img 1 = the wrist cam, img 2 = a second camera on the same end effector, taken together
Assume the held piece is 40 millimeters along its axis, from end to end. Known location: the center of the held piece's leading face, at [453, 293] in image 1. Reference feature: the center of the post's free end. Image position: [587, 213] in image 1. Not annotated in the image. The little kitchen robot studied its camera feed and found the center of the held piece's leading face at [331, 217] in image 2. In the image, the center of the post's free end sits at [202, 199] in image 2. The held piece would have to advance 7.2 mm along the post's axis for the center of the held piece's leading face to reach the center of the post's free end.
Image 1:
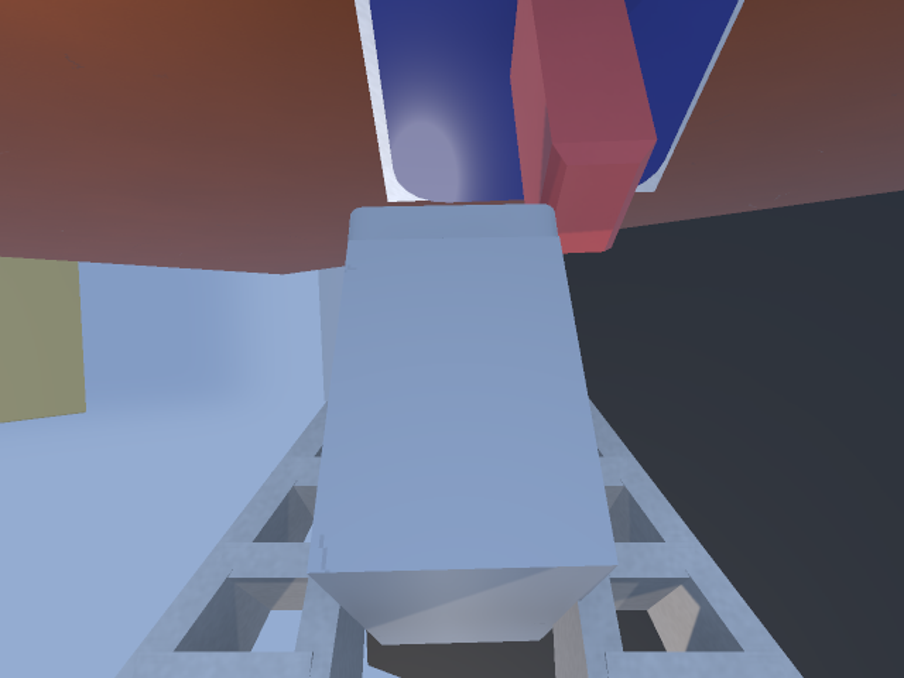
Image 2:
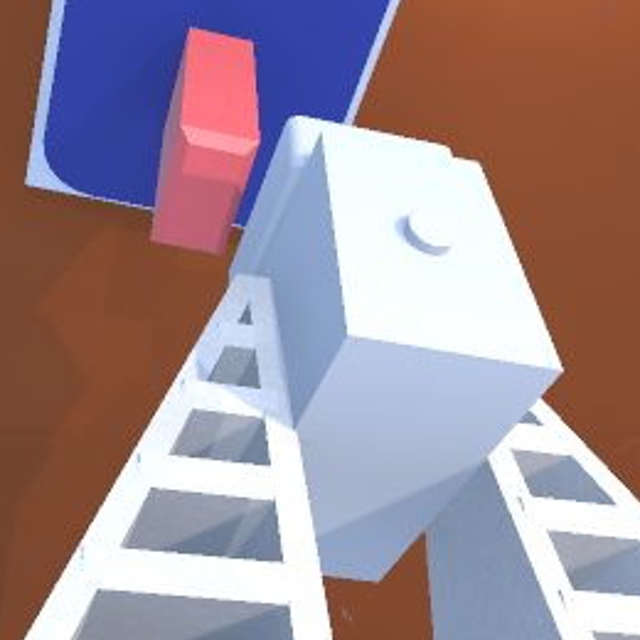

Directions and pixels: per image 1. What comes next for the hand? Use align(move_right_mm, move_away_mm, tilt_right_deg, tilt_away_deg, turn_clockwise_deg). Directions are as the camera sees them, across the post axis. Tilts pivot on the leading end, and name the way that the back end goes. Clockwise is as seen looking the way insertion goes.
align(18.6, -4.0, 0, 8, 0)
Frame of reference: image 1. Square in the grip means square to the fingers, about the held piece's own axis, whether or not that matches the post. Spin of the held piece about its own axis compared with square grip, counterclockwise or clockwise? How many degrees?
0°
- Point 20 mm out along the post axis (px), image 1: [611, 355]
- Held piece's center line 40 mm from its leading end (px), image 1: [461, 617]
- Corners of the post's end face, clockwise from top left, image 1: [567, 165], [640, 162], [603, 251], [545, 254]
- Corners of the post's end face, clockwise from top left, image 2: [189, 143], [245, 155], [215, 251], [162, 241]
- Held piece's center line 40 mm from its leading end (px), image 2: [365, 480]
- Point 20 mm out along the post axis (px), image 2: [199, 288]
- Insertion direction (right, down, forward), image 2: [0.00, -0.53, 0.85]
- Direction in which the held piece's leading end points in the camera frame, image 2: [0.01, -0.64, 0.77]
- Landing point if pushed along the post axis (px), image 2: [326, 188]
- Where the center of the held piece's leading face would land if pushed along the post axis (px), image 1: [451, 247]
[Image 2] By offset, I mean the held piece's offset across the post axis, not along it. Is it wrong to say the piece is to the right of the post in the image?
No
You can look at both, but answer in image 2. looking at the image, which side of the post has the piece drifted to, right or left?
right
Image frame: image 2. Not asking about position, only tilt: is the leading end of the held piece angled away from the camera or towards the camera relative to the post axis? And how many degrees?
Towards, 8°
